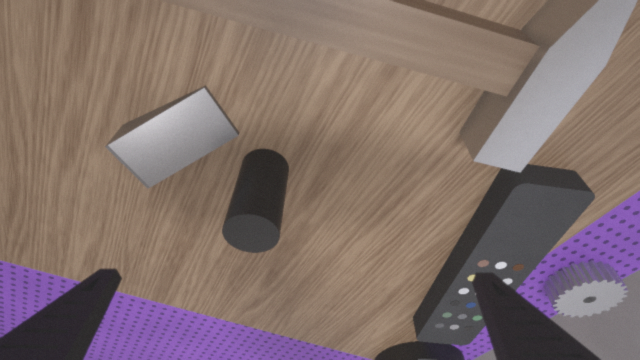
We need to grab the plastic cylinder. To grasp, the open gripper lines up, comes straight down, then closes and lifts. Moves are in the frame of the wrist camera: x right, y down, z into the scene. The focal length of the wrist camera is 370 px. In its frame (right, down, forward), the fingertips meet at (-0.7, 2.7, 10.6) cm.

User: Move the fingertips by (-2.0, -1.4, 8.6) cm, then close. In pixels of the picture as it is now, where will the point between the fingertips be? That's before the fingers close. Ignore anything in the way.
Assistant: (267, 206)

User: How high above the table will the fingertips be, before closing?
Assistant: 3.3 cm

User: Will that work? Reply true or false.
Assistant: true

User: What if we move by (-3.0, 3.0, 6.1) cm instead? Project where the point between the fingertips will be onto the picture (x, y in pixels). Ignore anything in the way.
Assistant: (236, 306)

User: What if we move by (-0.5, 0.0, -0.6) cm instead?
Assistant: (275, 281)

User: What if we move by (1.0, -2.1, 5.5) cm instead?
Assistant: (325, 195)
